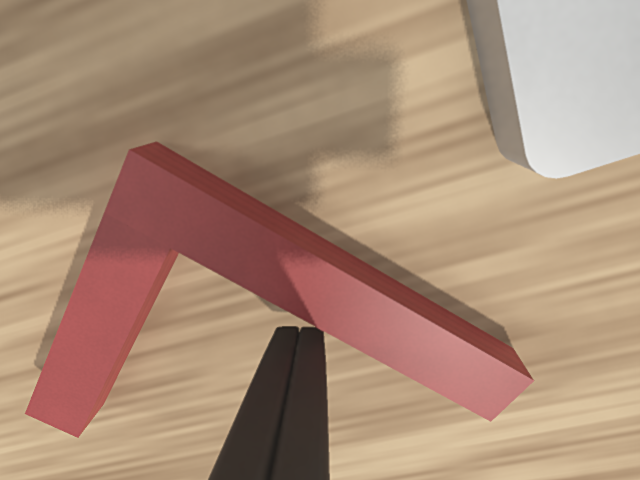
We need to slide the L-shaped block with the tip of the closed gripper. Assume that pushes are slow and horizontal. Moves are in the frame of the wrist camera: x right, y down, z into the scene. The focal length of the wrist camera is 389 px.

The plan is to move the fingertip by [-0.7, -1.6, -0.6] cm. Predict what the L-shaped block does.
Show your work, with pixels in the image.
The push goes from [300, 333] to [267, 267].
In the image, it goes mostly up.
The center of mass is at [236, 303].
The push's line passes right of the center of mass.
Pushing up, right of the center of mass, turns it counterclockwise.
Answer: It slides, and turns counterclockwise by about 10° (seen from above).

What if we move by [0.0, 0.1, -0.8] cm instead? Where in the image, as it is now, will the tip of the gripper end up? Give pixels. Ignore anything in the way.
[298, 348]
